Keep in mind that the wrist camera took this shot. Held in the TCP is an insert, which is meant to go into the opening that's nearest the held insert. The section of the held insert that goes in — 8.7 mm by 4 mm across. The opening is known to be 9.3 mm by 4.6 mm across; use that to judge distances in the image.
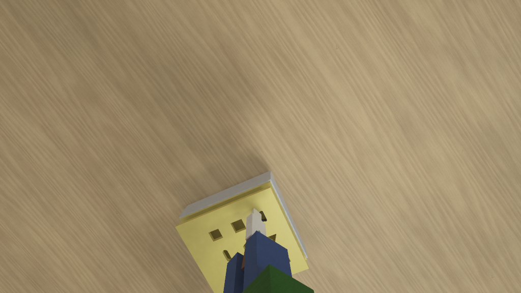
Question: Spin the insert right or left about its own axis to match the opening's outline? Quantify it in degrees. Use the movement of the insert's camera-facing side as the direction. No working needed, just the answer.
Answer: 20 degrees right
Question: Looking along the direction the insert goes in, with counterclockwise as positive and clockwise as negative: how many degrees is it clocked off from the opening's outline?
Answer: 20°
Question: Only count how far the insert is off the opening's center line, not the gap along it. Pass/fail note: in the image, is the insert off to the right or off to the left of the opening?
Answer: Off to the left
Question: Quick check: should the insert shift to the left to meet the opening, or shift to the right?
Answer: It should shift to the right.
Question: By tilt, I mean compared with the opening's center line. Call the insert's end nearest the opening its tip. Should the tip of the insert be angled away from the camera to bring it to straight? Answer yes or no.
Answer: yes
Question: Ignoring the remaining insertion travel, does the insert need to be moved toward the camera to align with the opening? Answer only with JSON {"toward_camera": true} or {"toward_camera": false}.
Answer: {"toward_camera": false}
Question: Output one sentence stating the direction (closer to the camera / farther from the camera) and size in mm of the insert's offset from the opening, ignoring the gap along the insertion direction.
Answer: The insert is 4 mm closer to the camera.
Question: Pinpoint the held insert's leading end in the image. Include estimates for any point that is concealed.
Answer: (256, 212)
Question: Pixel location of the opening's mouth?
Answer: (261, 216)
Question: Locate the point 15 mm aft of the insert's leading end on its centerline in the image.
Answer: (256, 224)
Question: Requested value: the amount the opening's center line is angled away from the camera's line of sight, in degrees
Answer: 30
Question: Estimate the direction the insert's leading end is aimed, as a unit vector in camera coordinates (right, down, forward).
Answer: [-0.02, -0.32, 0.95]
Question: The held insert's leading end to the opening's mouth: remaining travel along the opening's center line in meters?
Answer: 0.000 m
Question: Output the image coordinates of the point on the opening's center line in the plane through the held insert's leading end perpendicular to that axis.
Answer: (261, 217)
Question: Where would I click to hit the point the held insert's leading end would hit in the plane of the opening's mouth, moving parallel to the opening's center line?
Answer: (256, 212)
